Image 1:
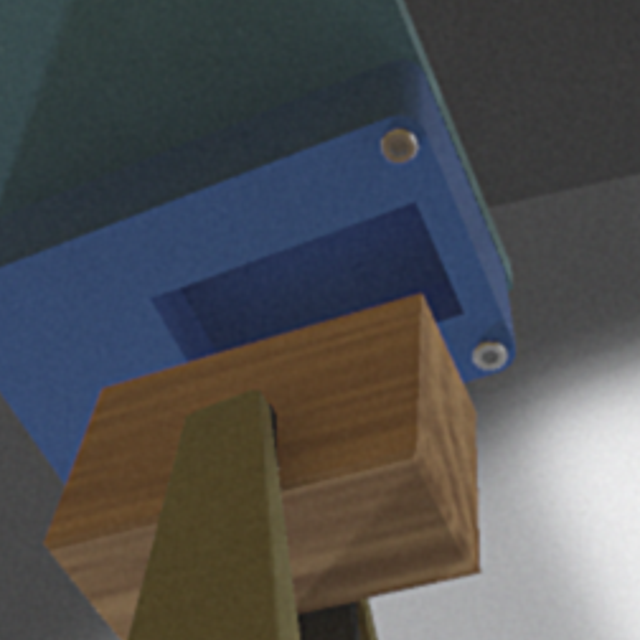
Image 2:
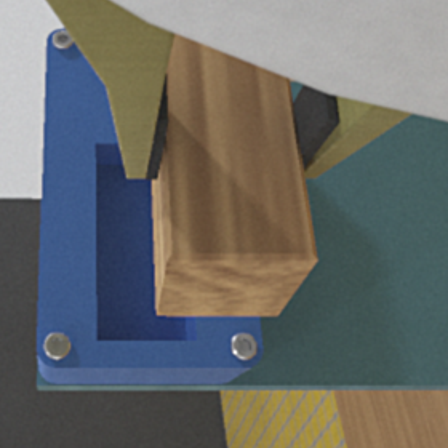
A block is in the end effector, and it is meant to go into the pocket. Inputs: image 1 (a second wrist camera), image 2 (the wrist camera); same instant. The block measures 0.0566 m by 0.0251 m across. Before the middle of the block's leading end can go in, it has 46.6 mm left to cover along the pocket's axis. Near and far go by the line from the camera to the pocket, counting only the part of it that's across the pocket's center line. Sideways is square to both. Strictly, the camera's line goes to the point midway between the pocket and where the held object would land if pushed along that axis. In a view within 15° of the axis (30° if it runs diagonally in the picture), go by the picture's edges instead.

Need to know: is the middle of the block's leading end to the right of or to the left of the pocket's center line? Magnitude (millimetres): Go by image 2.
11 mm right
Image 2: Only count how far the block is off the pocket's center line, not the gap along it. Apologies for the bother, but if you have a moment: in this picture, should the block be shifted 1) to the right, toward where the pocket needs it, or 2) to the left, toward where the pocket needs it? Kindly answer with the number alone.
2
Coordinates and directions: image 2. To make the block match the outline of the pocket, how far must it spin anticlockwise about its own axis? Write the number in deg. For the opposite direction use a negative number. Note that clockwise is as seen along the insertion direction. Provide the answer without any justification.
+1
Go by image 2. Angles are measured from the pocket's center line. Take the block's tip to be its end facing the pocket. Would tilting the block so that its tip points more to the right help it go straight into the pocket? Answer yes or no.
no
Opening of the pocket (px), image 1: (306, 306)
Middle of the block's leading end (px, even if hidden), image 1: (287, 396)
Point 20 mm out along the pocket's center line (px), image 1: (298, 360)
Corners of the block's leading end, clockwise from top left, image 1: (109, 387), (418, 295), (468, 405), (175, 482)
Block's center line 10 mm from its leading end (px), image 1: (280, 437)
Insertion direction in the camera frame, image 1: [0.05, -0.52, 0.86]
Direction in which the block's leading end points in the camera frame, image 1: [0.07, -0.59, 0.81]
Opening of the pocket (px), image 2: (143, 235)
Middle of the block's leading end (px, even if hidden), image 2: (206, 192)
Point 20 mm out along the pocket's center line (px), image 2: (151, 212)
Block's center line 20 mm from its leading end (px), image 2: (217, 152)
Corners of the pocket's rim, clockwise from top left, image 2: (95, 143), (183, 144), (197, 340), (96, 340)
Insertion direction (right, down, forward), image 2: [-0.05, 0.46, 0.88]
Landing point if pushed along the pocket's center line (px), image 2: (176, 252)
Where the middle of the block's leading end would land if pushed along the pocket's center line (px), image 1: (308, 261)
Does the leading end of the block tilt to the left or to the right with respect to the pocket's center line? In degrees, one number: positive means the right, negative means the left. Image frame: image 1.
+1
